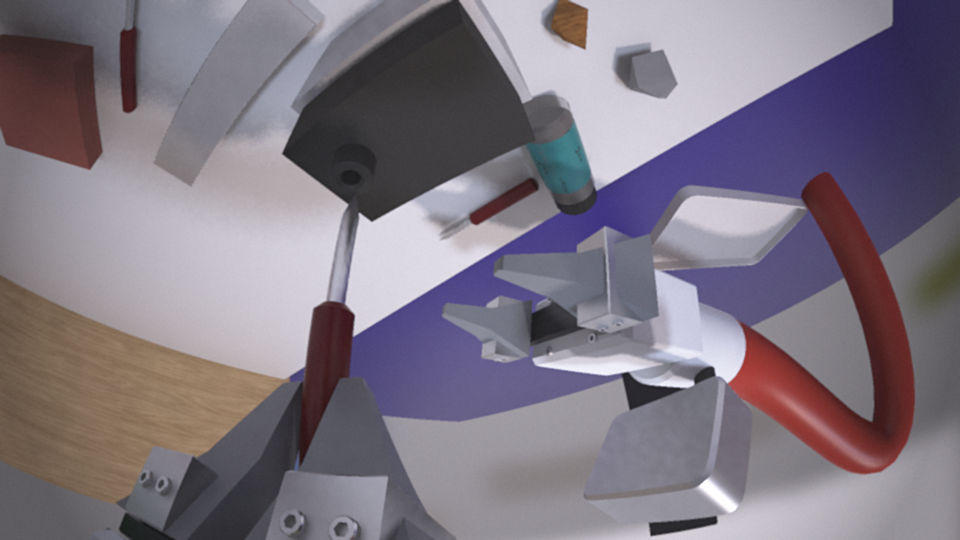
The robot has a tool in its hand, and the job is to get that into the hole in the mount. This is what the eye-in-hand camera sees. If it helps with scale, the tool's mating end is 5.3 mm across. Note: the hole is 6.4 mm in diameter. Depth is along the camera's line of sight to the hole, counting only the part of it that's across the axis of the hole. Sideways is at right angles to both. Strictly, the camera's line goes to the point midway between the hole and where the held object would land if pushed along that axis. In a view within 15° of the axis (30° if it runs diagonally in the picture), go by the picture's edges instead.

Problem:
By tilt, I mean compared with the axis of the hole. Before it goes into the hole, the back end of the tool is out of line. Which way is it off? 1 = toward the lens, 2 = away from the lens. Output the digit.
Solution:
2
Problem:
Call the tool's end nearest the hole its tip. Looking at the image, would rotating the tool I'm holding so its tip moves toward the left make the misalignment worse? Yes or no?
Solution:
No
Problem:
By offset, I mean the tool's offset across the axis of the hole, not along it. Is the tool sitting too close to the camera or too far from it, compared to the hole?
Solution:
Too far
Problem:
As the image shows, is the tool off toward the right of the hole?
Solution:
Yes
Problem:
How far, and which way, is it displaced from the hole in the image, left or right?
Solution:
2.5 mm right
